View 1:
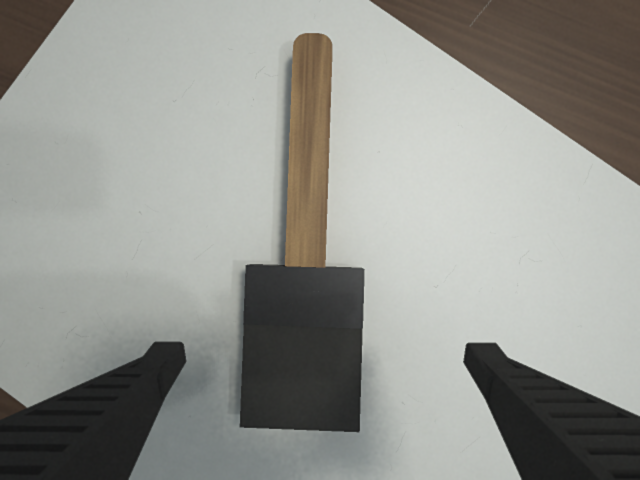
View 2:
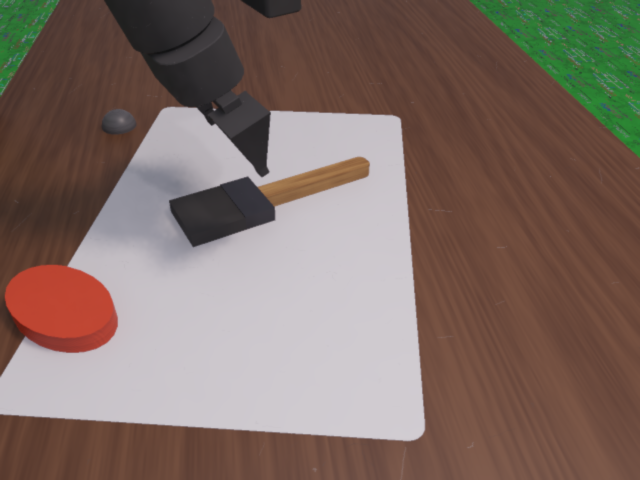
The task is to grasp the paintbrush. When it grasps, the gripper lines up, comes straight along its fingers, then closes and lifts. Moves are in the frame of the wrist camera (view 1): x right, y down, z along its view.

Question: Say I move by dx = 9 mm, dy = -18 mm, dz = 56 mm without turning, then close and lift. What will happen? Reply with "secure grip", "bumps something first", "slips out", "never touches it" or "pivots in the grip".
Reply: bumps something first
